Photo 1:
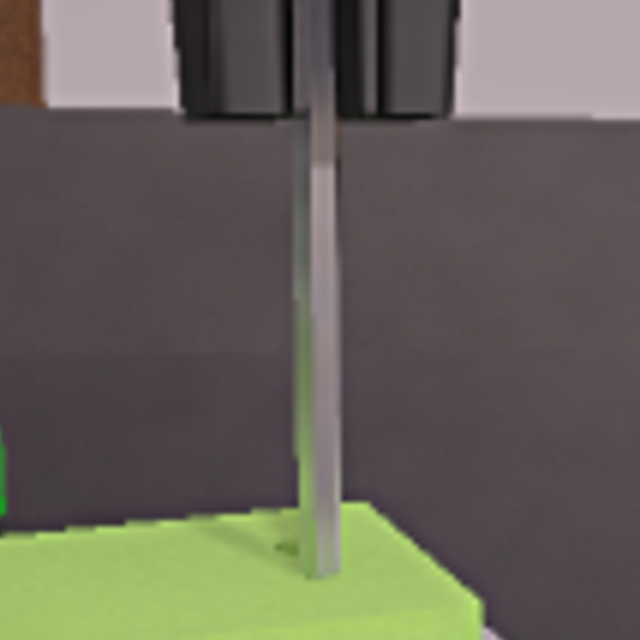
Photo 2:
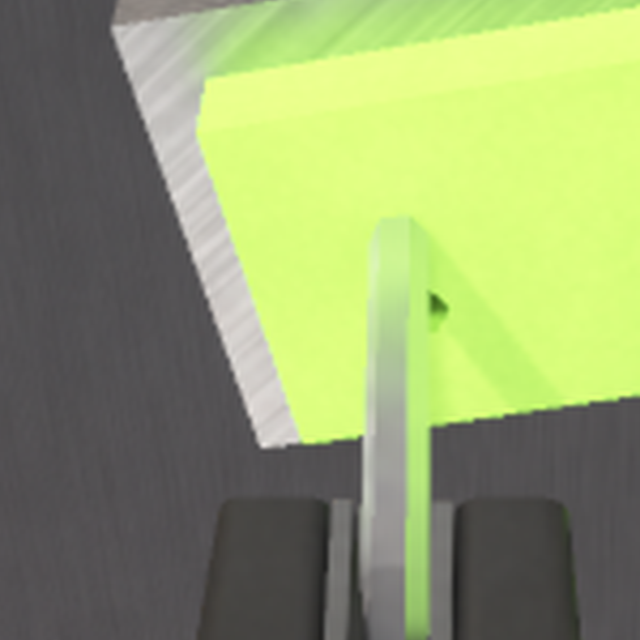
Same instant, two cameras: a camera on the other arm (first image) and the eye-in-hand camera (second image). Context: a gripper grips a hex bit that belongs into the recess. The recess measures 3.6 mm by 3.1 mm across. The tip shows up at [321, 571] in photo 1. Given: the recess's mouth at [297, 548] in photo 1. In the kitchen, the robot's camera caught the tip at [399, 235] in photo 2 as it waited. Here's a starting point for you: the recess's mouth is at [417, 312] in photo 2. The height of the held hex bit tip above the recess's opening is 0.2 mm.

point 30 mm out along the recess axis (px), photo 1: [304, 111]
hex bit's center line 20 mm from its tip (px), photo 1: [317, 286]
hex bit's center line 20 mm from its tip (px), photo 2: [395, 476]
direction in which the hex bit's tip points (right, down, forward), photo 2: [-0.04, -0.64, 0.76]
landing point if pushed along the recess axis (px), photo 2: [399, 233]
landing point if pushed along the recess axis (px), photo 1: [321, 574]
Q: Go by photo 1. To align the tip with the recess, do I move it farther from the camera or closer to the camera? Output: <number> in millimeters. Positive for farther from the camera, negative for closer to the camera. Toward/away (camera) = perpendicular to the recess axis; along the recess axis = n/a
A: 5.1
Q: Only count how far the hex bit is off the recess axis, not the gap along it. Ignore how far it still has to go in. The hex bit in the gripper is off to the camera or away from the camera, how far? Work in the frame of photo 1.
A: To the camera, 5.1 mm.
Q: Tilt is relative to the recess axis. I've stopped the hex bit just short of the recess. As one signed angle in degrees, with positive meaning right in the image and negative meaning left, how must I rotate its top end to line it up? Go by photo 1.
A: 2°
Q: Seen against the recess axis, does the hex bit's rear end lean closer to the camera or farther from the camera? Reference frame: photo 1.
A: closer
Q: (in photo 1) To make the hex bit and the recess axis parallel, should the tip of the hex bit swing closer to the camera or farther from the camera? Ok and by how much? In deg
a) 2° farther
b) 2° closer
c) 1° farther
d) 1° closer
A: b
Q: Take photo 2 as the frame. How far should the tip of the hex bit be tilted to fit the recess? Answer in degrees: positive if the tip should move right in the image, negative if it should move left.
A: +2°
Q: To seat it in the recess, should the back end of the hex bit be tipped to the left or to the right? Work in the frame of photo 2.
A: left
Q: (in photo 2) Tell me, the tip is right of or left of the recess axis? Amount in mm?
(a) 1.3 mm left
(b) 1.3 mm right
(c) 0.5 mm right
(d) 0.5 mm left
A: a
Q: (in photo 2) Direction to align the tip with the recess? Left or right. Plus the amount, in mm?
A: 1.3 mm right
